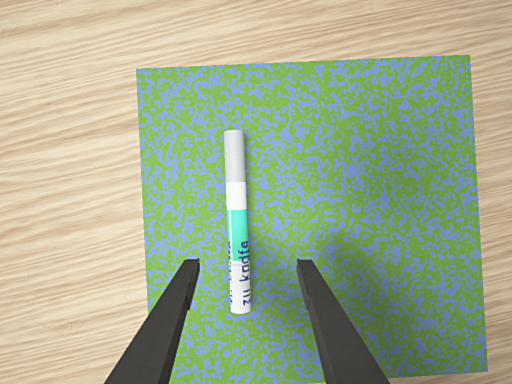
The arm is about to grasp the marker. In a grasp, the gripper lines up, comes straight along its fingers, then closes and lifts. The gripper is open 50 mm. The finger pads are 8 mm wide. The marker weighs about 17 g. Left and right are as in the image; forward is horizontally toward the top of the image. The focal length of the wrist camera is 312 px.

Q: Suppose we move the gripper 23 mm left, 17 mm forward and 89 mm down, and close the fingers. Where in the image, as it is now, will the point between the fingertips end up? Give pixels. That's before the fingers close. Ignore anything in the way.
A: [220, 218]

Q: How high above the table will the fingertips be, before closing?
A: 5 mm

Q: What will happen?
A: It's held firmly, and lifts cleanly.

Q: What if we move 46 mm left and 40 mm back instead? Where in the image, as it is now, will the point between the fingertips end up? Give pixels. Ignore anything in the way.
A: [159, 343]

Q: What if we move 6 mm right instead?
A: [259, 264]
